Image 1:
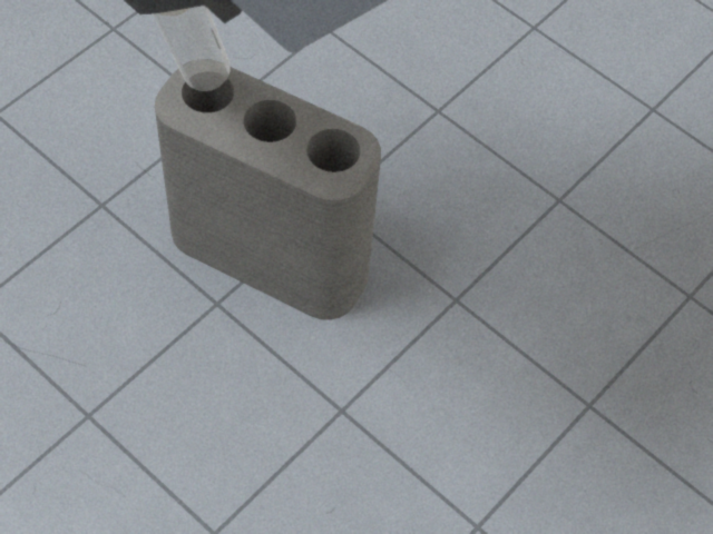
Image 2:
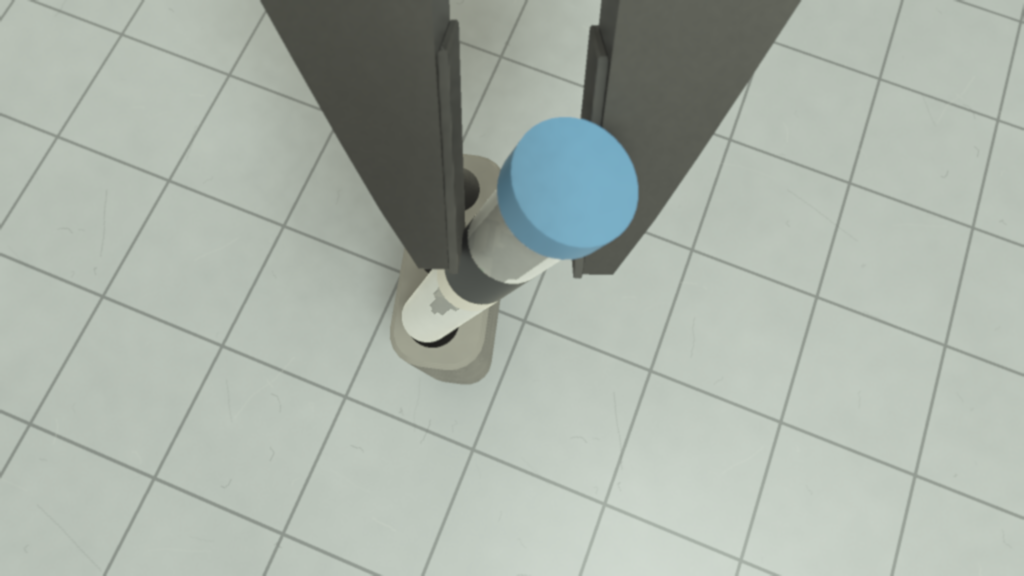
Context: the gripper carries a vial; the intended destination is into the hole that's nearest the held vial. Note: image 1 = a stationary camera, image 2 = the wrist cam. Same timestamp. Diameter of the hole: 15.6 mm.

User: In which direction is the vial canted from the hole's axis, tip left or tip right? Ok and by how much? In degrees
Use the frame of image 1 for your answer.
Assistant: right, 8 degrees

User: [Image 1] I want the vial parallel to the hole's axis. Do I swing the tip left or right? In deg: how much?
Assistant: left, 8 degrees

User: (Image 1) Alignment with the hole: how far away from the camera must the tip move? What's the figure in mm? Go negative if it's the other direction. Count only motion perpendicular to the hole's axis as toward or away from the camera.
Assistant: -0.7

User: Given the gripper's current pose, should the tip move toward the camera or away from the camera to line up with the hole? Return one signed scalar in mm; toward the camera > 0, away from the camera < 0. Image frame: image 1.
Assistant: 0.7

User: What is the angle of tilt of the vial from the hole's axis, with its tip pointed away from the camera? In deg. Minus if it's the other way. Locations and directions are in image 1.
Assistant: 16

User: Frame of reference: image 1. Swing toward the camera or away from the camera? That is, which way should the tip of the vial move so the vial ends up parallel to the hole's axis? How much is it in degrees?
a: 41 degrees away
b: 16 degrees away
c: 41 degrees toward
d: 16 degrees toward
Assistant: d
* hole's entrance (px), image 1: [207, 92]
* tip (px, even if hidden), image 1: [206, 69]
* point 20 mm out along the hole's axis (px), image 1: [204, 47]
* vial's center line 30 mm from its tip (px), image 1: [187, 26]
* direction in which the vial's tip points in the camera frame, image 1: [0.07, 0.25, 0.97]
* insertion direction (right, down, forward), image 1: [-0.05, 0.52, 0.85]
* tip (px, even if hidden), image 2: [426, 317]
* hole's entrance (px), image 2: [433, 322]
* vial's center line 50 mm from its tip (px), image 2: [469, 278]
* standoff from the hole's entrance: 9.4 mm
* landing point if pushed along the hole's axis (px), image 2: [430, 322]
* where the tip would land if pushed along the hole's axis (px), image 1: [208, 90]

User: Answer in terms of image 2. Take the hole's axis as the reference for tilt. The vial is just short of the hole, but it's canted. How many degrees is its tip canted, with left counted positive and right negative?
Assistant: +18°

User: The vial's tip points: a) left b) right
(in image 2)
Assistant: a
